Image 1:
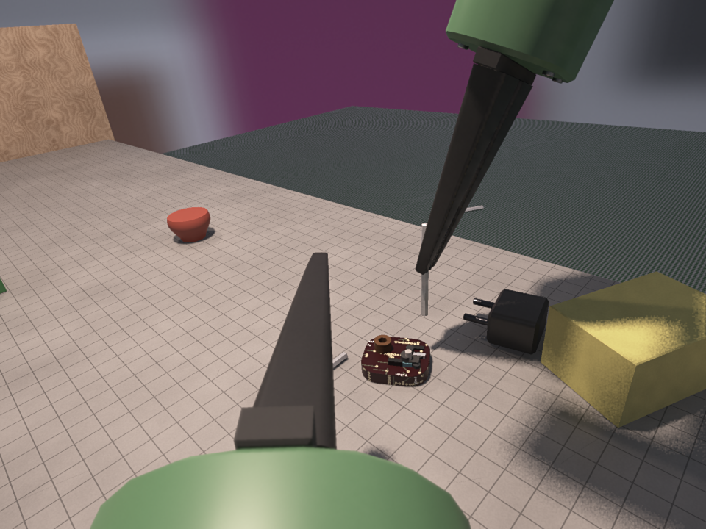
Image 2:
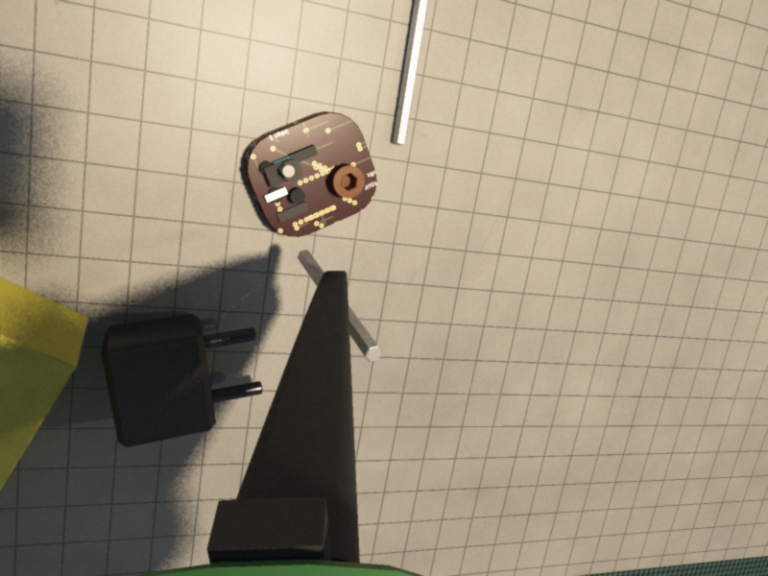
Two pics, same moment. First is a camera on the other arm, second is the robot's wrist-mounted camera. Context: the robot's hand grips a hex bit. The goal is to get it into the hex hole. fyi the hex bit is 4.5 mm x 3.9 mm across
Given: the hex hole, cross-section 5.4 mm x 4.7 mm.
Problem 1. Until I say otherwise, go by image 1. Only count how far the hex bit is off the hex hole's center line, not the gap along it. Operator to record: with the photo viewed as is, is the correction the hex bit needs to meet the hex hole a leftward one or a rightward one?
Leftward
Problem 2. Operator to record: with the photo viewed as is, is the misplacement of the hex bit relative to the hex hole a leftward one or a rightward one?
Rightward
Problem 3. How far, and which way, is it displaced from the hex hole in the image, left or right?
24.7 mm right
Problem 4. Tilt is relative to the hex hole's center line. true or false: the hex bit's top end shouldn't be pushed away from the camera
true
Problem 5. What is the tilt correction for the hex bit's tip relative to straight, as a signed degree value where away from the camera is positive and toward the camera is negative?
+12°
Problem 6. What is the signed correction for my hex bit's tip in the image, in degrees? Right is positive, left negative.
2°
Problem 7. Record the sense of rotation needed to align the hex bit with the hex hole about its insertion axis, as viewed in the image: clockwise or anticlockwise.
anticlockwise
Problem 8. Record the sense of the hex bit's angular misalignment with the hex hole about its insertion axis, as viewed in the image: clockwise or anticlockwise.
clockwise
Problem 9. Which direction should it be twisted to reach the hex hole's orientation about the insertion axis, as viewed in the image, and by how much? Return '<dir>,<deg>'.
counterclockwise,15
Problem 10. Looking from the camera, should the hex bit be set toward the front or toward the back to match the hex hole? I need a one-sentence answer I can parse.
It should be set toward the front.
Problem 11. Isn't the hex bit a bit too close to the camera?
No
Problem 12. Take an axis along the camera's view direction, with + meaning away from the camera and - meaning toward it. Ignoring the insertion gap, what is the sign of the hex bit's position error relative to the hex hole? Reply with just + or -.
+
